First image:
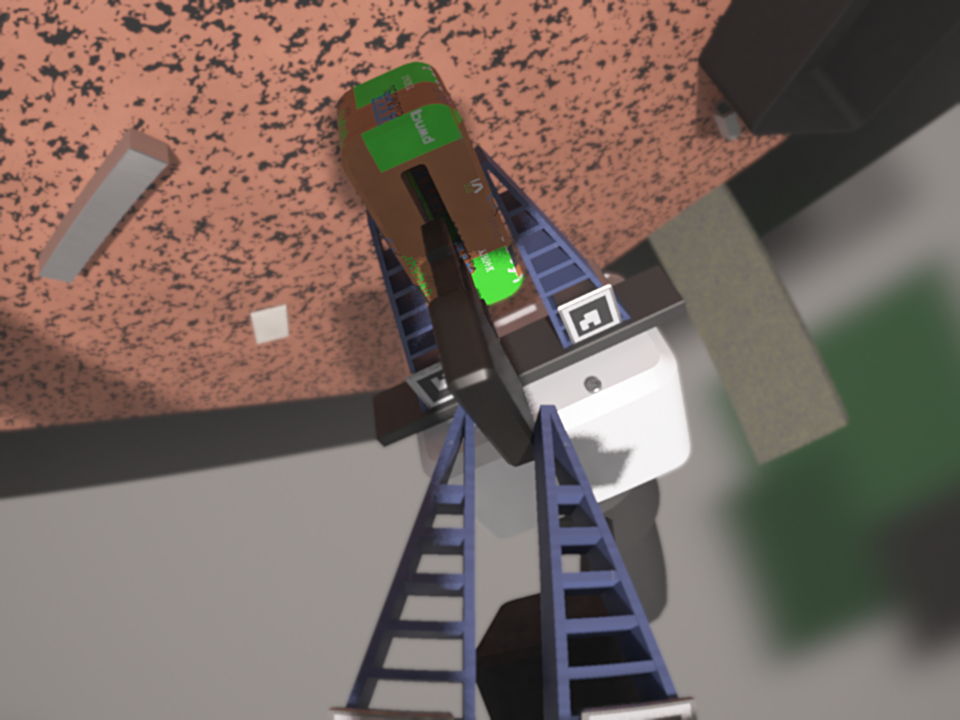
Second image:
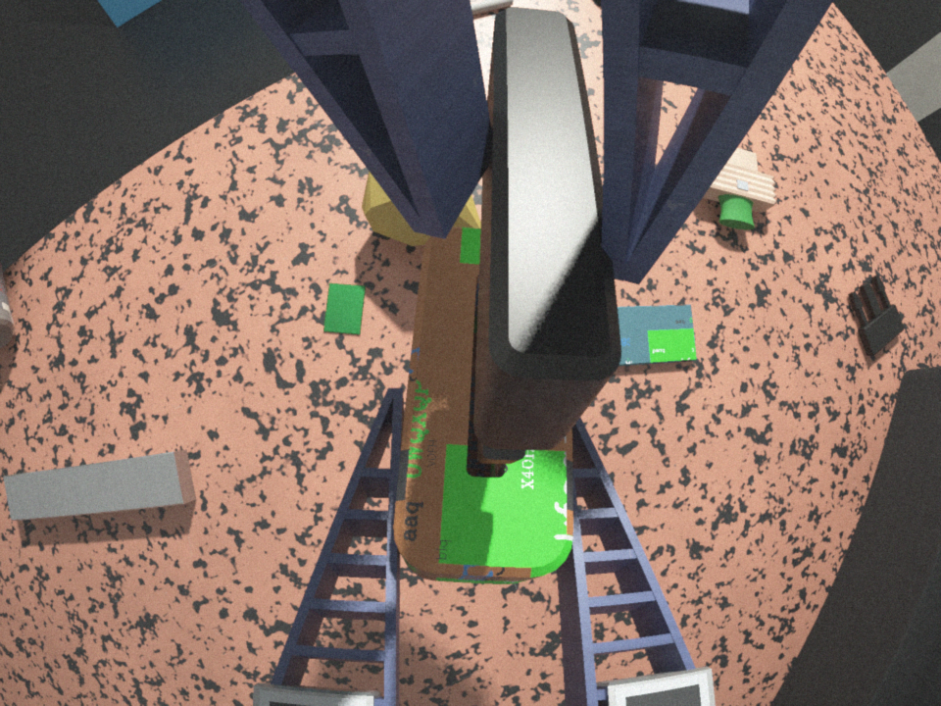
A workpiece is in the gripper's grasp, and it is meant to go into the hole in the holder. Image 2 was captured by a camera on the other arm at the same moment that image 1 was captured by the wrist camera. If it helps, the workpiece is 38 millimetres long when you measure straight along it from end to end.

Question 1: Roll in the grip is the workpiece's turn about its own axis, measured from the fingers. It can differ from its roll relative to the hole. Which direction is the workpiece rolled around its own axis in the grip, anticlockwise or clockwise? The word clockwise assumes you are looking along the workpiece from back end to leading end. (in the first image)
anticlockwise

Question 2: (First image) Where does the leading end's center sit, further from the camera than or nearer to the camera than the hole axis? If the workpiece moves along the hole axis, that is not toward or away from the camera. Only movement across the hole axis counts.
further

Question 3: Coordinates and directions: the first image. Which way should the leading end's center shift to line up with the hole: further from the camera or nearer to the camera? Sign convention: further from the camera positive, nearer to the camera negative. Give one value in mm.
-3.0

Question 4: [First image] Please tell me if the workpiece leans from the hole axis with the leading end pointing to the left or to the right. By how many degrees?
right, 1 degree

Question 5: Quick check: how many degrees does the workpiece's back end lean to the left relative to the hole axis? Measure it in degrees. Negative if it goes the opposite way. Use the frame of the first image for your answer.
1

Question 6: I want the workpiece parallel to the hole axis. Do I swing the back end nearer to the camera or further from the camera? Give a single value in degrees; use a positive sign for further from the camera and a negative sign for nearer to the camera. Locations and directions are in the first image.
-3

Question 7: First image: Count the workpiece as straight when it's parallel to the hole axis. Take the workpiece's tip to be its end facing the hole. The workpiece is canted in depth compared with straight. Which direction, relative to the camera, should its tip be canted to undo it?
Away from the camera

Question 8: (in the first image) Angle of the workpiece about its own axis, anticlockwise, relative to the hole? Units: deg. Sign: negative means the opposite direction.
1

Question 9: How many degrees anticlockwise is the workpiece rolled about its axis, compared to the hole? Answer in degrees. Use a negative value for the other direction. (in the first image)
1
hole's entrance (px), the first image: (441, 226)
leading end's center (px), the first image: (456, 269)
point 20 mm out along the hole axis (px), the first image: (461, 289)
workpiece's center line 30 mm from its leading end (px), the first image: (492, 389)
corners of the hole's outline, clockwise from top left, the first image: (398, 173), (424, 161), (476, 272), (455, 281)
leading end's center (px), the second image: (498, 350)
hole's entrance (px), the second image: (489, 366)
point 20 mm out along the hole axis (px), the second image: (507, 295)
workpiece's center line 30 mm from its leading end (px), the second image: (531, 200)
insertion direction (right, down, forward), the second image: [-0.08, 0.45, 0.89]
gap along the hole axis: 11.3 mm
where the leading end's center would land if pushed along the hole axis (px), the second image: (489, 384)
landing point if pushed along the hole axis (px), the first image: (446, 236)
